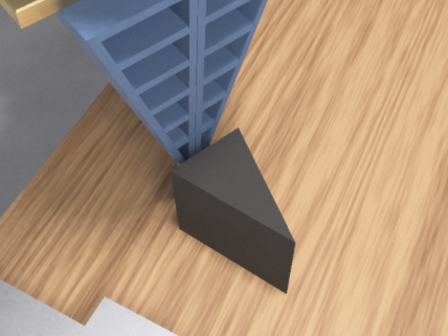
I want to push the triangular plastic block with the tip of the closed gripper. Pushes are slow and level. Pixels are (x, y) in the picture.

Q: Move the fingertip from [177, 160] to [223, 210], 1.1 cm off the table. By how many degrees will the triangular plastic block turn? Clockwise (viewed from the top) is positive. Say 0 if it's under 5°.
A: 0
